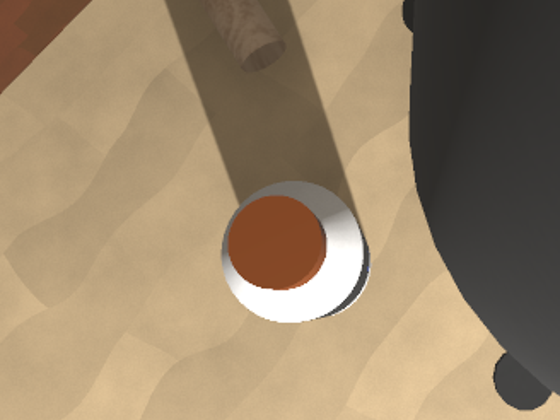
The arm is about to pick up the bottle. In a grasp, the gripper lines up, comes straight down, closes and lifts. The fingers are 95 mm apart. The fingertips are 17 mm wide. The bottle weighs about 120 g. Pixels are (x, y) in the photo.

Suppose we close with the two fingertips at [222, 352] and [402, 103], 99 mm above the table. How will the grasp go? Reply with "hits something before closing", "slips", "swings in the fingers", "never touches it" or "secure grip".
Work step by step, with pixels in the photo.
Way in: clear.
The fingers overlap it by 10 mm from their tips.
Width at the pads: 29 mm
Once gripped, the pads press on it head-on.
Weight: about 120 g
Center of mass: [303, 256], 5 mm horizontally from the middle of where it's gripped
The pads can hold that.
Answer: secure grip
